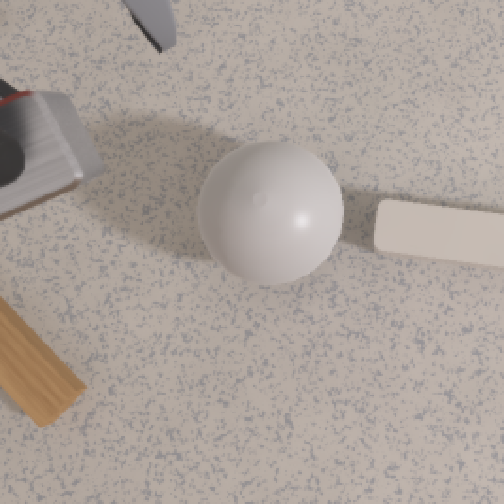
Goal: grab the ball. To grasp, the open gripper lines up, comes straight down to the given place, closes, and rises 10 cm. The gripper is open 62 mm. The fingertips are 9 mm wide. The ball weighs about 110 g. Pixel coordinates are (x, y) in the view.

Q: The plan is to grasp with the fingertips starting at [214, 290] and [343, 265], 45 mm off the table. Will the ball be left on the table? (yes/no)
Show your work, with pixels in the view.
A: Way in: clear.
The fingers overlap it by 12 mm from their tips.
They meet a corner or a slope.
That's too steep for friction to hold.
Answer: yes
